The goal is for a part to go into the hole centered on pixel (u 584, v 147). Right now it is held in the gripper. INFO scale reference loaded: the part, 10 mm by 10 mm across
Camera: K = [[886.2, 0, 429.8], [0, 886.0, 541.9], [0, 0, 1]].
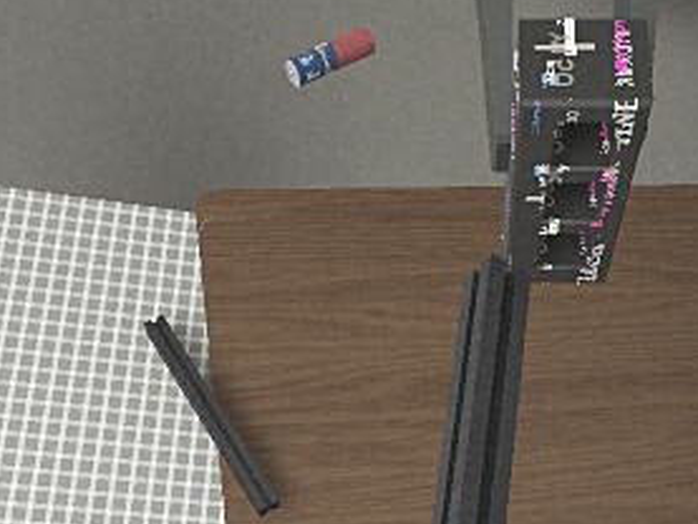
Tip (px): [497, 276]
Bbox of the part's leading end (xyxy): [464, 253, 531, 297]
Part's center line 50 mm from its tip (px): [471, 493]
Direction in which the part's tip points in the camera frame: [0.12, -0.92, 0.37]
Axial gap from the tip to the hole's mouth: 23 mm
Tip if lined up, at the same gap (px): [589, 240]
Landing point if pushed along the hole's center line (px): [497, 186]
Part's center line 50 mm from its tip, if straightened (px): [499, 498]
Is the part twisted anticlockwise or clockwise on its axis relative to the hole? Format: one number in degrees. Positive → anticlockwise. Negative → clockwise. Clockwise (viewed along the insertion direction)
-31
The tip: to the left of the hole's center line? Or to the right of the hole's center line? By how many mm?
Left, 18 mm
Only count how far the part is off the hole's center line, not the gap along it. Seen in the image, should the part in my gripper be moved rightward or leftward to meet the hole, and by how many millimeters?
Rightward, 18 mm
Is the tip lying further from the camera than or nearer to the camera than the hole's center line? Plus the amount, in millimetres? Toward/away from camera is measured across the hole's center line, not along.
Further, 9 mm
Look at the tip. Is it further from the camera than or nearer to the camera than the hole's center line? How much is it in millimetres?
Further, 9 mm
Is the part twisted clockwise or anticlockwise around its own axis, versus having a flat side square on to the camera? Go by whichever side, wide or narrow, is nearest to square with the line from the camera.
Clockwise
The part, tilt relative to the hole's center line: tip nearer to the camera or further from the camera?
Further
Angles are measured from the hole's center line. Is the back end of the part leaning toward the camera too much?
Yes
